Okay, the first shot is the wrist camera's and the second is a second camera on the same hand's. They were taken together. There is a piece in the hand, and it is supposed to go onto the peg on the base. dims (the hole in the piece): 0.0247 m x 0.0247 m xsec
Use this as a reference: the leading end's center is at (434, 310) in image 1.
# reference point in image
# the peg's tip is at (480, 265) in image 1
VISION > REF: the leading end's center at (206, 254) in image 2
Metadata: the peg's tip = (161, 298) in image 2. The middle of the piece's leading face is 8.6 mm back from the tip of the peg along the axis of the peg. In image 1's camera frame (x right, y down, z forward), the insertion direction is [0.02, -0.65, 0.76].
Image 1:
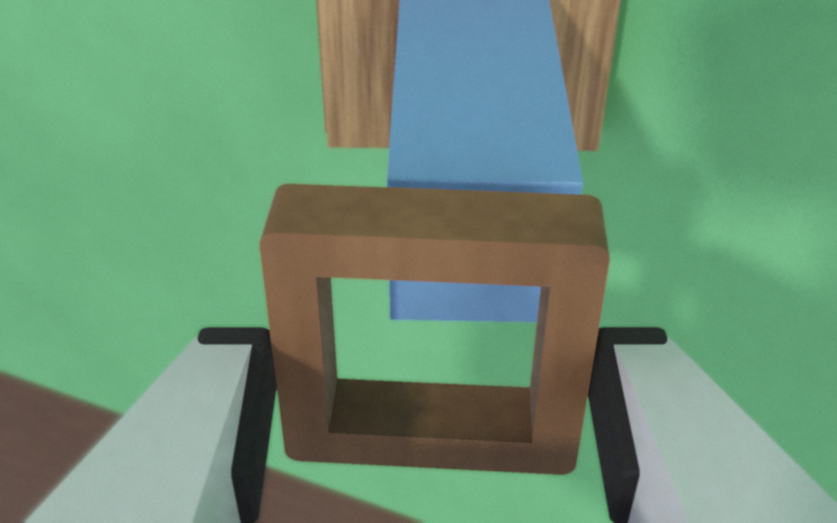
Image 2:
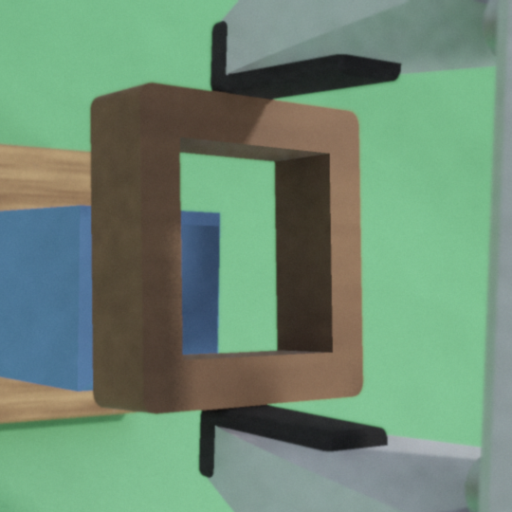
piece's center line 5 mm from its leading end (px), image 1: (432, 339)
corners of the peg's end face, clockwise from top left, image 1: (403, 202), (566, 205), (551, 321), (404, 319)
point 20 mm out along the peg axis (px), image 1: (486, 382)
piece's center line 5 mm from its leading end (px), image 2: (234, 252)
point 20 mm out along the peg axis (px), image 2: (270, 304)
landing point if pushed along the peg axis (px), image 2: (162, 254)
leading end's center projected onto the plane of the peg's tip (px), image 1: (435, 264)

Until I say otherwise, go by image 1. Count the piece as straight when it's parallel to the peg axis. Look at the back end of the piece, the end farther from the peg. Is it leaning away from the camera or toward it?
Toward it

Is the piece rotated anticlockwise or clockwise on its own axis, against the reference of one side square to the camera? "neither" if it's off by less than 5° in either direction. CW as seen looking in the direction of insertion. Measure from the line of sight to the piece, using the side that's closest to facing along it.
neither

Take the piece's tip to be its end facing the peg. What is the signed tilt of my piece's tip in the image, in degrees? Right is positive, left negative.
2.3°

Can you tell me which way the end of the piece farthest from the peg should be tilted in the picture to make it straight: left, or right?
Right

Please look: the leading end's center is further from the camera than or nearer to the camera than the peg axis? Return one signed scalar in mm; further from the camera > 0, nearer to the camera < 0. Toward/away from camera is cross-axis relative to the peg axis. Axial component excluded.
-0.3

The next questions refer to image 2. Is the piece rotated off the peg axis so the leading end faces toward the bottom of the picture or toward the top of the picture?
down

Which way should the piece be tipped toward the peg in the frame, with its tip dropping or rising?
rising
